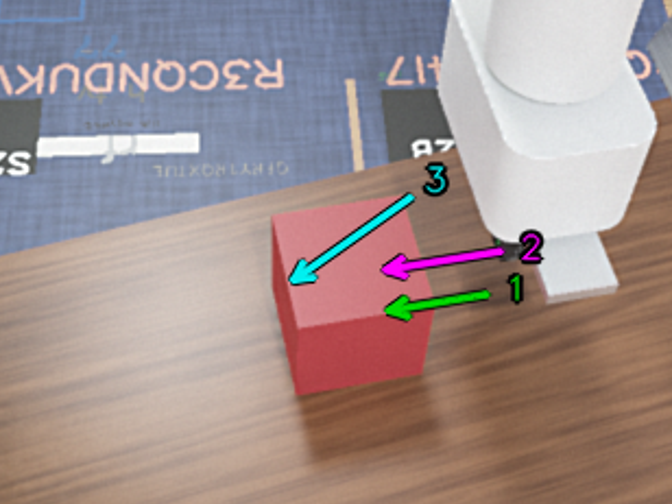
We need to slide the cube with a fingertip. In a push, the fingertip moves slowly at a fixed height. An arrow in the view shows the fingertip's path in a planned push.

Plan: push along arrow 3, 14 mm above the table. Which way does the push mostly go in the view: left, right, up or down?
left

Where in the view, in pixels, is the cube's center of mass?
(348, 295)

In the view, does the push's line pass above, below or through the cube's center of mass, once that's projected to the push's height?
Above it

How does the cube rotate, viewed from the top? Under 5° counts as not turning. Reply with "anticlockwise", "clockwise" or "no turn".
anticlockwise
